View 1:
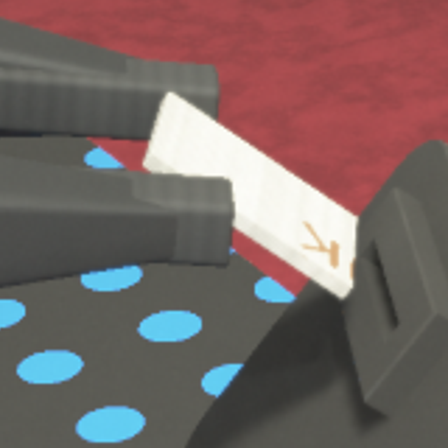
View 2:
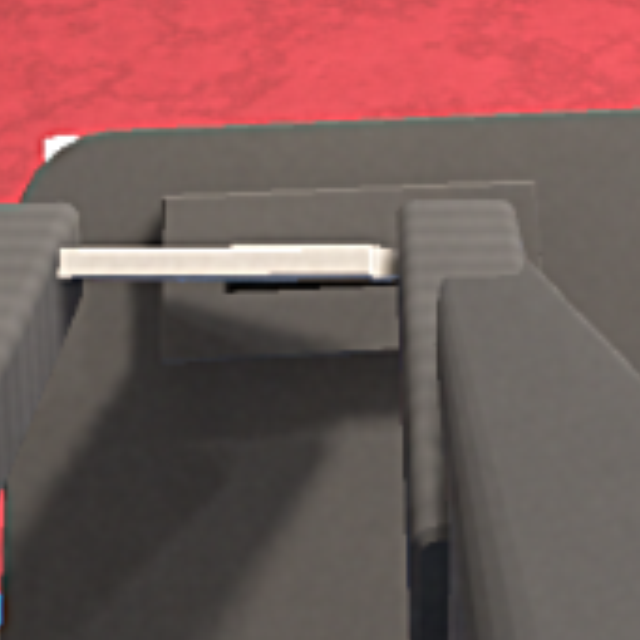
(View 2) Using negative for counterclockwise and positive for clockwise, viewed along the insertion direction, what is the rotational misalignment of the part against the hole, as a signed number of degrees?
+2°

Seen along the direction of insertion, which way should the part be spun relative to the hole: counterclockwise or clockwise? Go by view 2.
It should be spun counterclockwise.

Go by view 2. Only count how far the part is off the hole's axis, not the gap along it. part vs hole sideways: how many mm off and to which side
4.7 mm, left

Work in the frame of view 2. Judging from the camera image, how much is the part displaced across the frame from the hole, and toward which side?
4.7 mm toward the left

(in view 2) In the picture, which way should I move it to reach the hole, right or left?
right

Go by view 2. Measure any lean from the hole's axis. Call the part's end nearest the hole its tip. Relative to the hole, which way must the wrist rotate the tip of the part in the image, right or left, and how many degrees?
Left, 9 degrees
